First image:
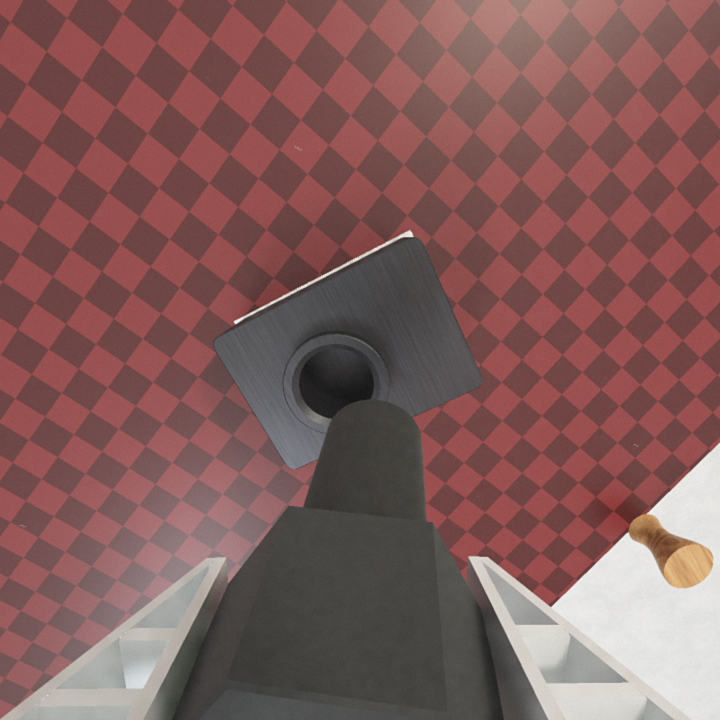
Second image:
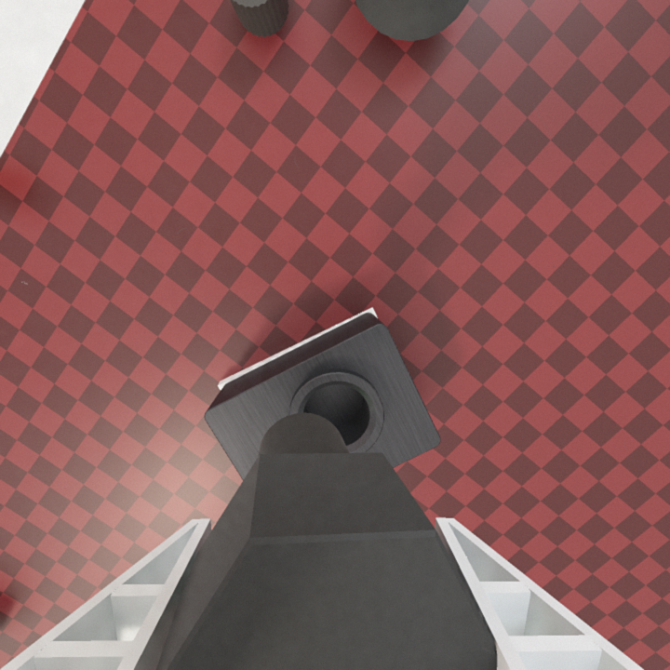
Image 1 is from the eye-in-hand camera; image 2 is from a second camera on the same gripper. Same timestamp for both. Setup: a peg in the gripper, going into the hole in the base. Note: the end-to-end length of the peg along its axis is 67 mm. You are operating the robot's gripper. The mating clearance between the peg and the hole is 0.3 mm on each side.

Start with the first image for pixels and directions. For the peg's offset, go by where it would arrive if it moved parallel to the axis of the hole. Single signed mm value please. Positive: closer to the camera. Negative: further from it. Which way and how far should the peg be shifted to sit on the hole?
2.2
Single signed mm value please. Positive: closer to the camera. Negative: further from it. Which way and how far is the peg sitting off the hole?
-2.2
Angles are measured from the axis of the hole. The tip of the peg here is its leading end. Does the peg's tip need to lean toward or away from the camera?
It needs to lean away from the camera.
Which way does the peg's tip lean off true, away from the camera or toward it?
Toward
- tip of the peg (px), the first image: (373, 441)
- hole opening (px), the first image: (336, 386)
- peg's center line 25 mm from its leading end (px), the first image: (364, 513)
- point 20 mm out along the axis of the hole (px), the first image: (331, 411)
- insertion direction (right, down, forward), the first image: [0.01, -0.29, 0.96]
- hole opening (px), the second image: (336, 418)
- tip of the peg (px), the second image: (302, 455)
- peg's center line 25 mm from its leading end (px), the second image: (309, 499)
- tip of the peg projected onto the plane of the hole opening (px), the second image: (304, 411)
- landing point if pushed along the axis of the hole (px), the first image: (371, 396)
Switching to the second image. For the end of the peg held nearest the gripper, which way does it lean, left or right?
right
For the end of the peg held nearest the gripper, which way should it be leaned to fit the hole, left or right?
left
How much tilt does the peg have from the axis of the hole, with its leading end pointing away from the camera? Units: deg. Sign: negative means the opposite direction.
6
